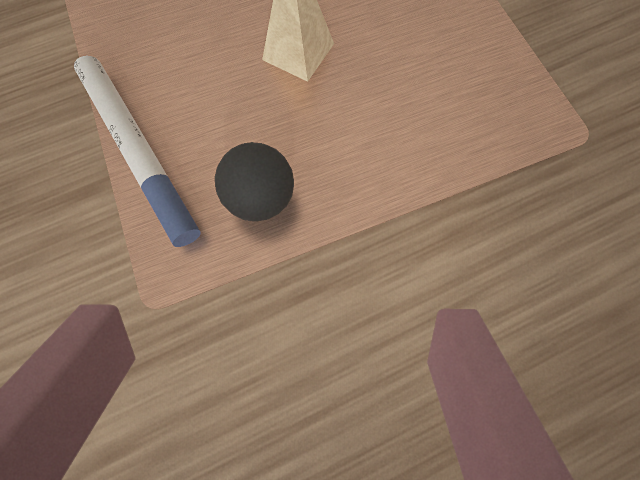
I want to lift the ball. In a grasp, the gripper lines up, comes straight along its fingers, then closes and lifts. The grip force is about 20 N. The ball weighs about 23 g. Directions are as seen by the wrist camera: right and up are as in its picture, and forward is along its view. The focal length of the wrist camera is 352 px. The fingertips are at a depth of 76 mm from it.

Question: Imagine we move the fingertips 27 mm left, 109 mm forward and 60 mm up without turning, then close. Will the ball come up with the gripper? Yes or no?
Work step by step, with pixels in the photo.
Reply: Open fingertips: (190, 164) and (315, 165)
Their height above the table: 28 mm
Way in: clear.
The fingers overlap it by 21 mm from their tips.
Width at the pads: 40 mm
Once gripped, the pads press on it about 15° from head-on.
Weight: about 23 g
Center of mass: (255, 182)
The pads can hold that.
Answer: Yes
